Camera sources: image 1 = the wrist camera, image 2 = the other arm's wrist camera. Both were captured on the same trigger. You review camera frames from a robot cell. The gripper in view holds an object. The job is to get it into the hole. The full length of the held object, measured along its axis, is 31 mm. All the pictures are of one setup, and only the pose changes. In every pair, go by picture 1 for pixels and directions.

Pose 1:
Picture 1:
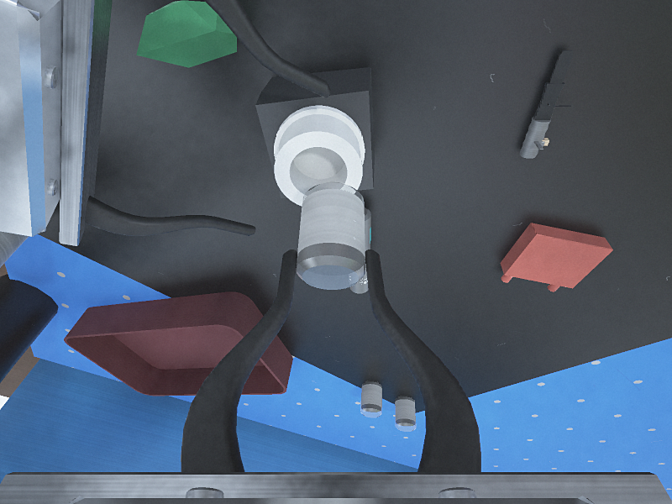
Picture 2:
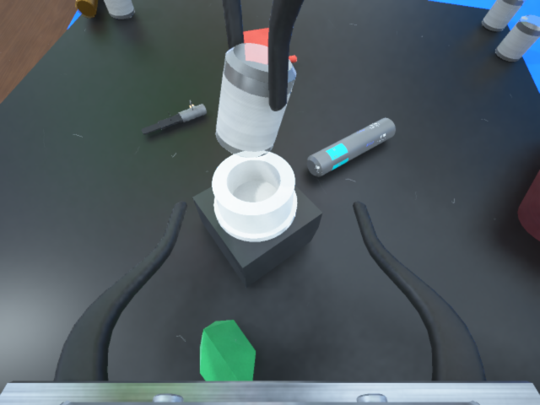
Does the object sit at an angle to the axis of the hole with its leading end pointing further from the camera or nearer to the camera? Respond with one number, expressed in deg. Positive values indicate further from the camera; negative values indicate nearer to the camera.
-16
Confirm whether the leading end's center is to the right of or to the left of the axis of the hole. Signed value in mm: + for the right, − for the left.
5.7

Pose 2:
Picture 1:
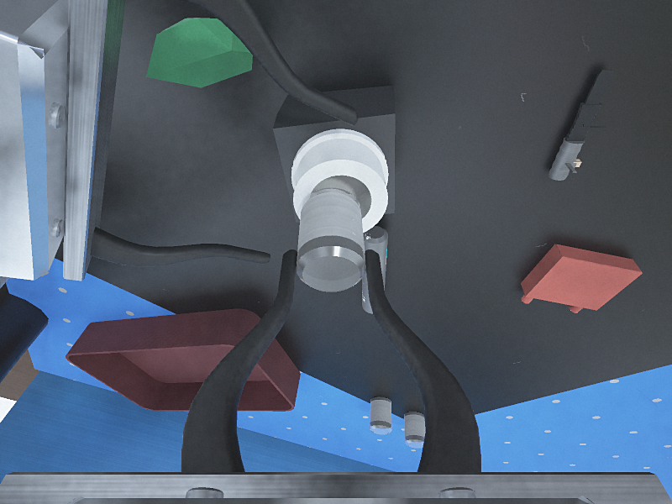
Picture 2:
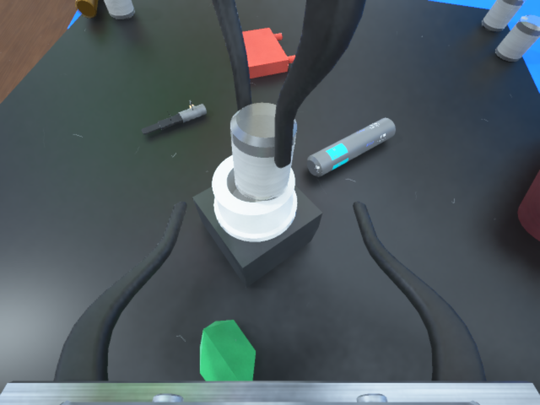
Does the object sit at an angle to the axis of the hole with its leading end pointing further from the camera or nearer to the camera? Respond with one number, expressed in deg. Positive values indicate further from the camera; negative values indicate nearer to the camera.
-4
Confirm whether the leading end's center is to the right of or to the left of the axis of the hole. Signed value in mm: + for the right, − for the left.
-3.5
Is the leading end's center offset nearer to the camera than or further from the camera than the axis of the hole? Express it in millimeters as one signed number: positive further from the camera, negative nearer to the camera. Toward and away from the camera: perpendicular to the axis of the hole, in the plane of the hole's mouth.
1.9

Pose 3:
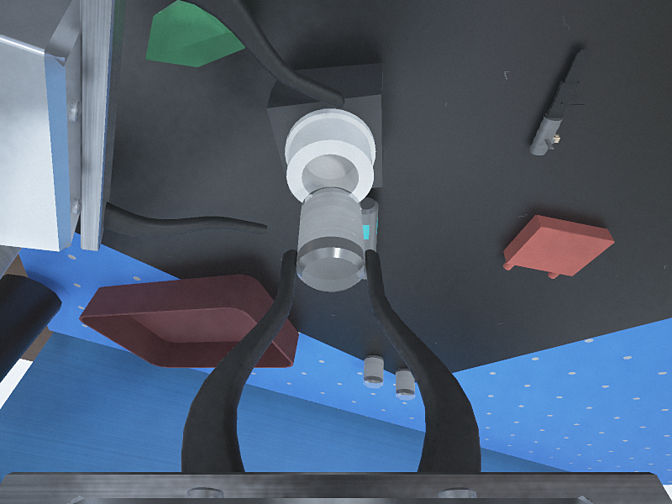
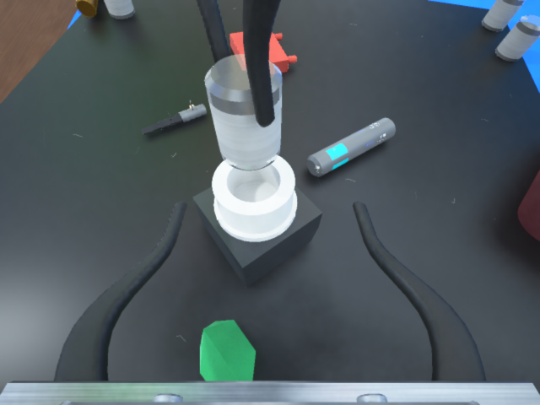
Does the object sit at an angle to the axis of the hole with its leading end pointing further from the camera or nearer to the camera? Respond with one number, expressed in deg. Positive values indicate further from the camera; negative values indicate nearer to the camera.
0
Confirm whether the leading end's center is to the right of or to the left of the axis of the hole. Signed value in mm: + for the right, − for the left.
0.3
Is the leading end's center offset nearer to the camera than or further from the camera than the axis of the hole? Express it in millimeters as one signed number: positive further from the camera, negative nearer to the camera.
0.1

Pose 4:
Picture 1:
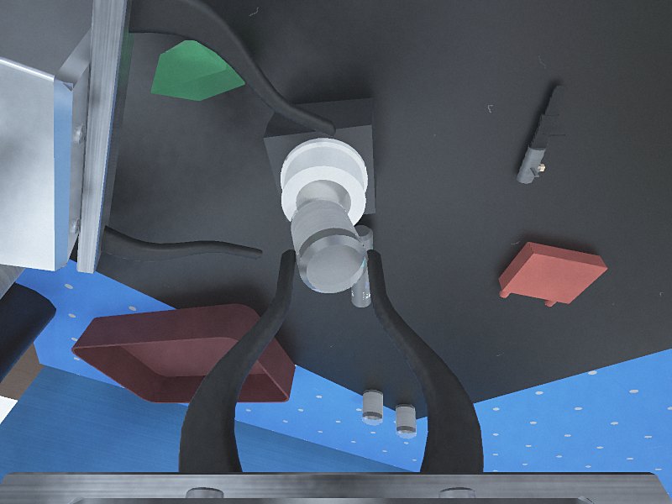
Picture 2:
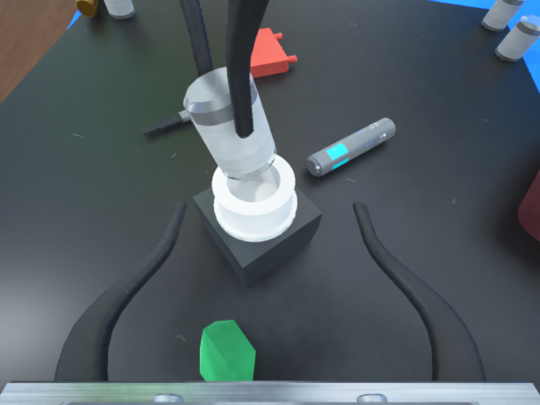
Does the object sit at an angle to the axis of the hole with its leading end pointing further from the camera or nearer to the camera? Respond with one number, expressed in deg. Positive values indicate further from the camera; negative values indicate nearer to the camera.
11
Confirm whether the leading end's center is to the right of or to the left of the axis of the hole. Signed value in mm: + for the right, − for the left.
-1.7
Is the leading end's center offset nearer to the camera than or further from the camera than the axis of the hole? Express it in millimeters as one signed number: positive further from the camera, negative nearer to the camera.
-1.4

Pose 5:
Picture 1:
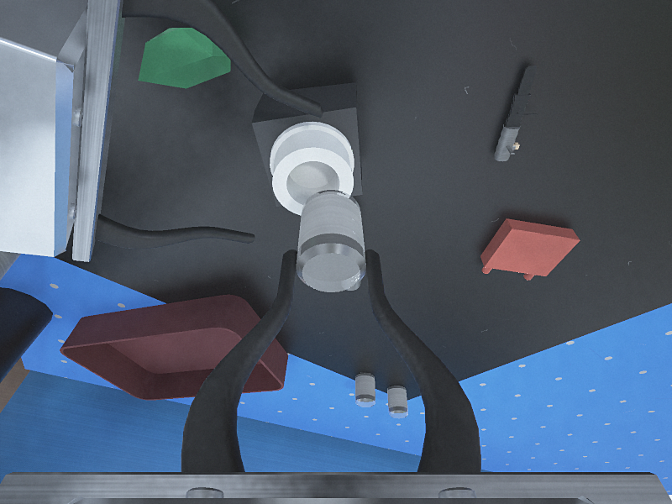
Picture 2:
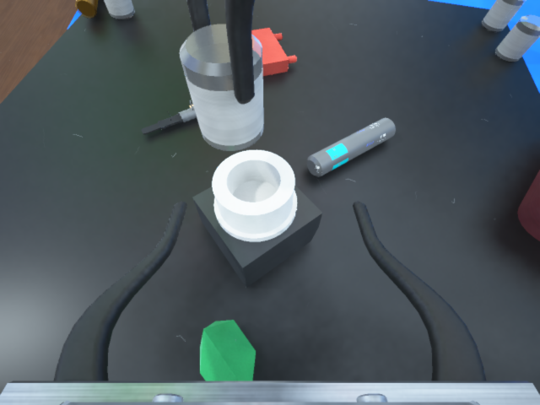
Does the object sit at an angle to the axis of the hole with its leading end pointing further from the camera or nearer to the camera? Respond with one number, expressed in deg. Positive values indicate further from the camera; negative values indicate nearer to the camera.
1
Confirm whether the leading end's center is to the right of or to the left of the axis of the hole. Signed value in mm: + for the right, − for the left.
6.2
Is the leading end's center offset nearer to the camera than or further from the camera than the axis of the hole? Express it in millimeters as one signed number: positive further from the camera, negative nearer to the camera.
-3.1

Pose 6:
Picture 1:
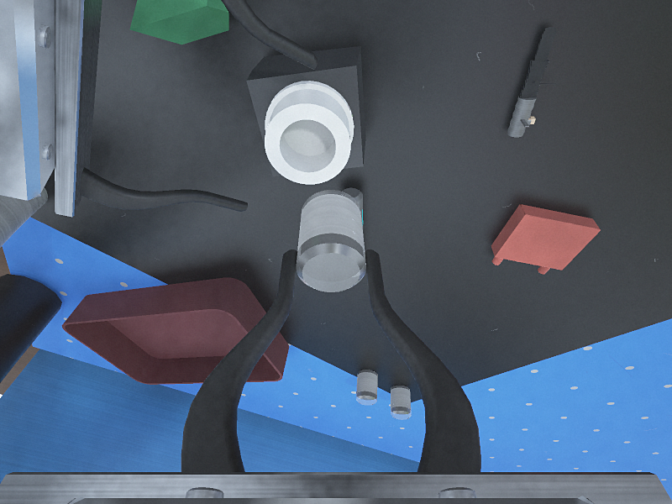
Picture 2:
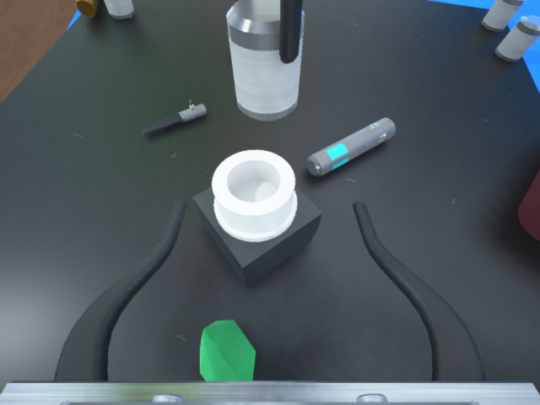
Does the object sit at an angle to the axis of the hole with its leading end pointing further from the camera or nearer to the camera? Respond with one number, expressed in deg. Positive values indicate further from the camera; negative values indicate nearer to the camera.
0
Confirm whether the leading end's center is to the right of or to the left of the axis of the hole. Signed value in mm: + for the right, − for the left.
10.1
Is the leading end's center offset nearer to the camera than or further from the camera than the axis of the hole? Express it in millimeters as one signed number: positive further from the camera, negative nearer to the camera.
11.6
